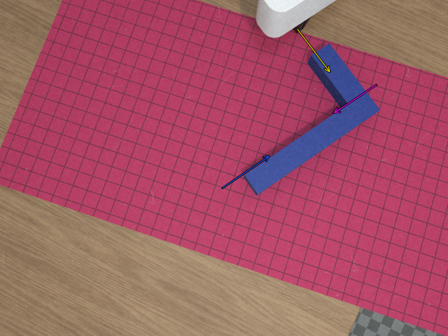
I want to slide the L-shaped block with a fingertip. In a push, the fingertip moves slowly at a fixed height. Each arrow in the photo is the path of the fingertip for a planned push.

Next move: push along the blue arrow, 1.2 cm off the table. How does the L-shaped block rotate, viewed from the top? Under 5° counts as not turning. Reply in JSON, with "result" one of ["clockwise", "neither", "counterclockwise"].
{"result": "neither"}
